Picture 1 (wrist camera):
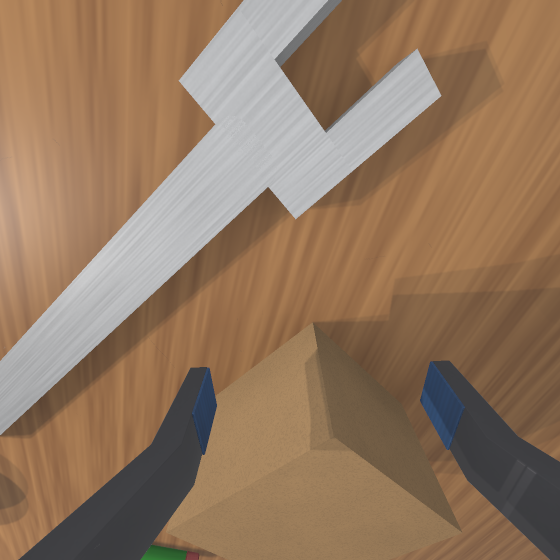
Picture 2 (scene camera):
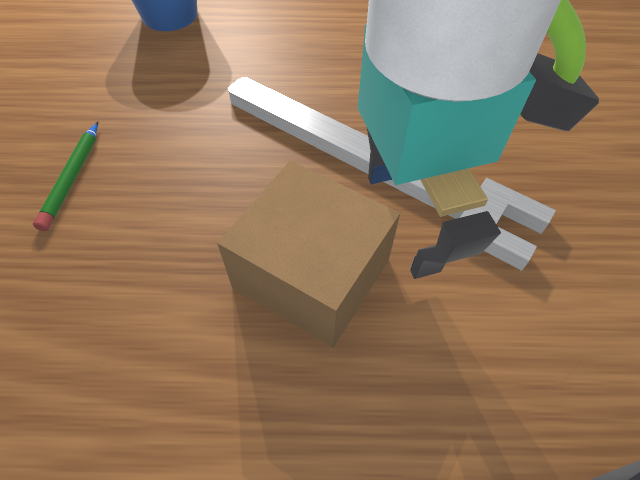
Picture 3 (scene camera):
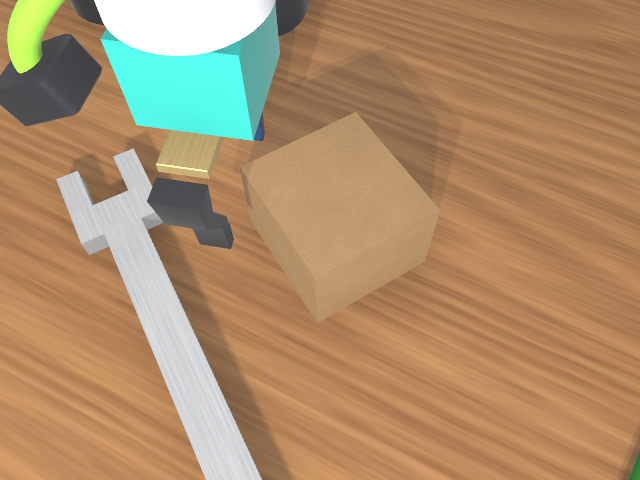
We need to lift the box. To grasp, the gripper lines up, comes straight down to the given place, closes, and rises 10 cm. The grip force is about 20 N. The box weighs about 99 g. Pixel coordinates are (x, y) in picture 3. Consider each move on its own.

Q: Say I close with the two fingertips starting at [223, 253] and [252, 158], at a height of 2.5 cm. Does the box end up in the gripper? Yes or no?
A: No

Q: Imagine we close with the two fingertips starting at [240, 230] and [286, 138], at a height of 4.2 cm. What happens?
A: It slips out as the fingers close.
